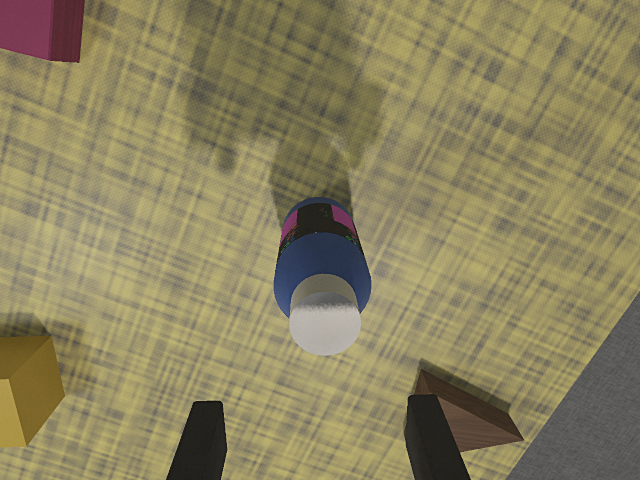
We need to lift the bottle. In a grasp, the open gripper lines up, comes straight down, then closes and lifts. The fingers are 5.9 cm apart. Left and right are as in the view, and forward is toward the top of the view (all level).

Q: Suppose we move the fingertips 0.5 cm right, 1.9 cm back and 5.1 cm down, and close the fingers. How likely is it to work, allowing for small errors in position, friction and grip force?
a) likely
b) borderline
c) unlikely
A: c

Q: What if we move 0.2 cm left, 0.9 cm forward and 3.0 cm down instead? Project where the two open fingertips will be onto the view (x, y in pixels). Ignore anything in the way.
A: [233, 349] and [387, 345]

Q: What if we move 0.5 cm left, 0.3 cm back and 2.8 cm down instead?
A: [224, 380] and [376, 375]

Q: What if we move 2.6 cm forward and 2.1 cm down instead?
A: [230, 321] and [398, 317]

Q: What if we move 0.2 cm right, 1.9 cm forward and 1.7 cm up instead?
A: [217, 410] and [426, 404]

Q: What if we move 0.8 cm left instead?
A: [200, 424] and [380, 418]

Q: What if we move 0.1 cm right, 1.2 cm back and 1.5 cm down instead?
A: [237, 422] and [398, 417]

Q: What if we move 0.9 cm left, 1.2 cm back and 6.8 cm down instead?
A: [231, 344] and [356, 340]
